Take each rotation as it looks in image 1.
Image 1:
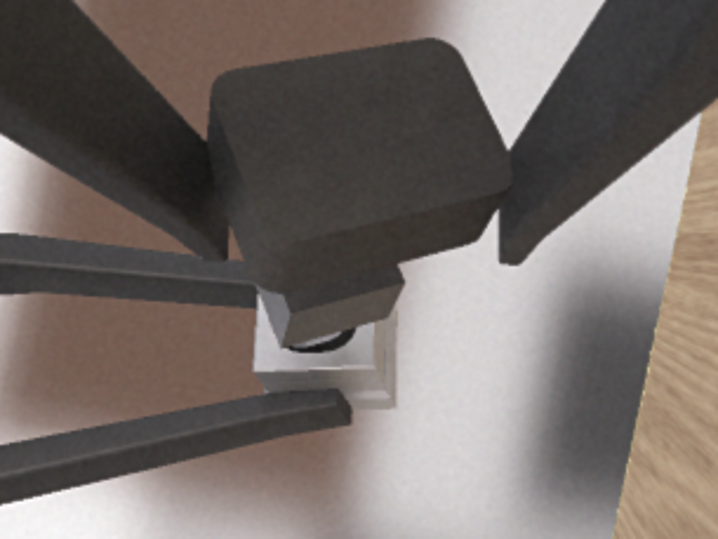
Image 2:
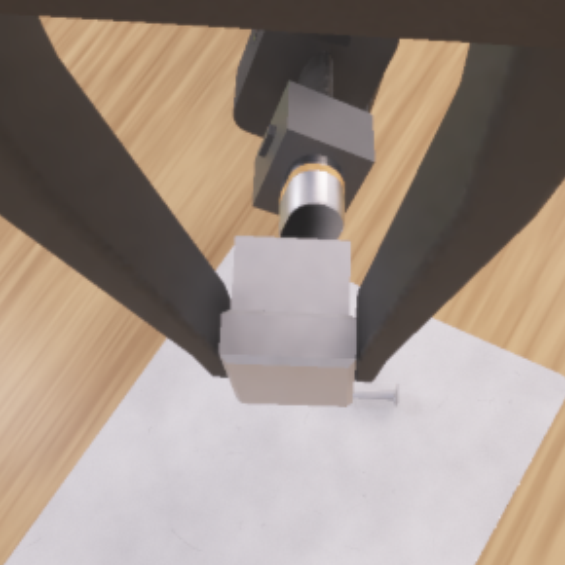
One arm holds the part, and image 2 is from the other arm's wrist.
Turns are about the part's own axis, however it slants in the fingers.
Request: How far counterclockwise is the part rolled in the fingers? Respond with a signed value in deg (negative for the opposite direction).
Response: +23
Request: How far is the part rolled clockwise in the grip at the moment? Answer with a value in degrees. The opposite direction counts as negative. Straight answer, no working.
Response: -23
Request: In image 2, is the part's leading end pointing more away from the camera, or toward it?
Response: toward
